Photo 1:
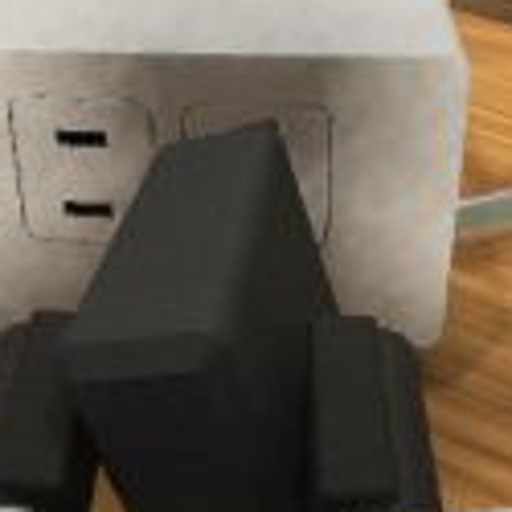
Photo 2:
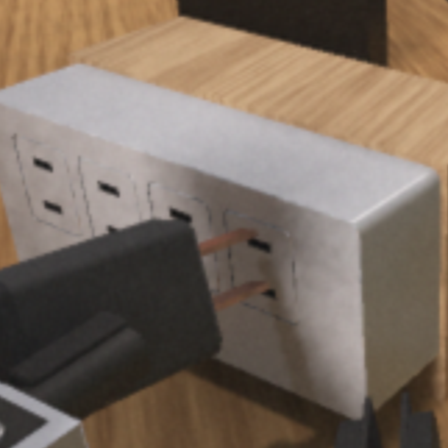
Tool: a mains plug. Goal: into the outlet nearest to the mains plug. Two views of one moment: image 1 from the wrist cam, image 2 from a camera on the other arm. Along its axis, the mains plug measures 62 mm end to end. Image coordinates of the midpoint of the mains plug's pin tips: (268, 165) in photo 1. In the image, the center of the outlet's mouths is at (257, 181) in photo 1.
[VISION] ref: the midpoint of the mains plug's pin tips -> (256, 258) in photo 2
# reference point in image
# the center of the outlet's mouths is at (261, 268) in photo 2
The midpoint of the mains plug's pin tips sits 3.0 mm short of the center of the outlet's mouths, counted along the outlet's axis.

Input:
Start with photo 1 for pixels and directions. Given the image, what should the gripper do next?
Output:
Tilt the mains plug's back end 6° right and 5° away from the camera, pivoting on its tip. Twist it 17° clockwise, as seen from its back end. Shift the mains plug 1.5 mm left and 4.9 mm away from the camera. Then slide it straight in.
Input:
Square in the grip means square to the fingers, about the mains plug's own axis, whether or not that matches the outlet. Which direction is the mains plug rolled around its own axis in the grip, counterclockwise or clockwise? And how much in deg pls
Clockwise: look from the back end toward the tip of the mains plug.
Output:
16° counterclockwise
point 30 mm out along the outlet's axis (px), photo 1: (250, 318)
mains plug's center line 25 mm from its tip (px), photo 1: (243, 262)
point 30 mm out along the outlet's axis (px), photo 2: (166, 328)
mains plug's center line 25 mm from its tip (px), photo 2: (166, 294)
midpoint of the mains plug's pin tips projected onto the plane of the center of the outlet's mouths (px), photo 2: (265, 252)
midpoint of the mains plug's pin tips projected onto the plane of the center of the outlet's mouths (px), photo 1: (269, 153)
